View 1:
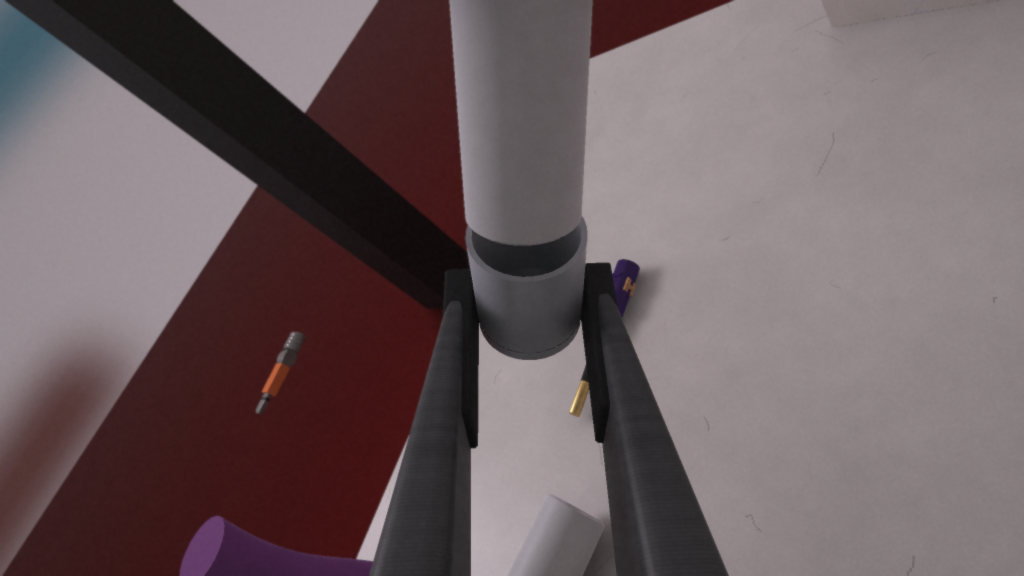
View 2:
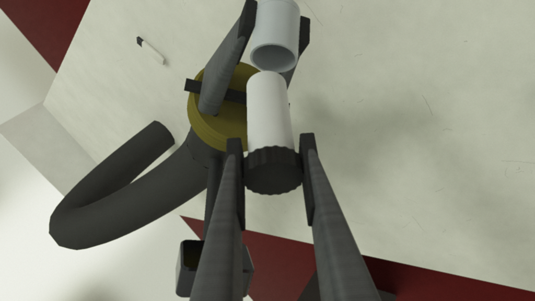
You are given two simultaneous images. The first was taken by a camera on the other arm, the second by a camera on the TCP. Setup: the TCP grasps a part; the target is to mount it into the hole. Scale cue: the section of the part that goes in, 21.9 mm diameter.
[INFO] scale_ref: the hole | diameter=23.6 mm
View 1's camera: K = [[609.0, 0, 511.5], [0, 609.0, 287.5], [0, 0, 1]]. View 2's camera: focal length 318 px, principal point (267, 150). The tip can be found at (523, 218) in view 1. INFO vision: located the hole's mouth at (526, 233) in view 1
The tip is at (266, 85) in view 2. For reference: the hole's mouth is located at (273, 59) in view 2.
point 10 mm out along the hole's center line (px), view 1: (525, 200)
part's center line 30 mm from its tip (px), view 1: (521, 55)
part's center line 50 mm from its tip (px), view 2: (271, 159)
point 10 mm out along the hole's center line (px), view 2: (272, 74)
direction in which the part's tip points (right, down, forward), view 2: [-0.05, -0.80, 0.60]
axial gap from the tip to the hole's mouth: 12.7 mm
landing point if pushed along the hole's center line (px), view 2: (268, 66)
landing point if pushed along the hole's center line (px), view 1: (525, 260)
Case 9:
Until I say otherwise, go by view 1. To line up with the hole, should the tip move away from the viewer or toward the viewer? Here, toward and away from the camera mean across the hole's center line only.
away
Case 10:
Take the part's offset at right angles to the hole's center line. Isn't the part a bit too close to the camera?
Yes
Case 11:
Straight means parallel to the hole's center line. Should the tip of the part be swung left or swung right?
It should be swung right.
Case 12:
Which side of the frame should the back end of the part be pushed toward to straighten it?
Left
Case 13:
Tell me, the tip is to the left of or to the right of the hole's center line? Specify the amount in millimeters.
left, 0.5 mm
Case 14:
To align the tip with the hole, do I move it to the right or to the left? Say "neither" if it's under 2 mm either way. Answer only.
neither
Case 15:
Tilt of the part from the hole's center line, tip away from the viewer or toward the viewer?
toward
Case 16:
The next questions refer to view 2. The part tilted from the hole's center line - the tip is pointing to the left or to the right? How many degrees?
left, 7°
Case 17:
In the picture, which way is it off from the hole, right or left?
left
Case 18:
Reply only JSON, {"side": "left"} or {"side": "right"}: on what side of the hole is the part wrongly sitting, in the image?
{"side": "left"}
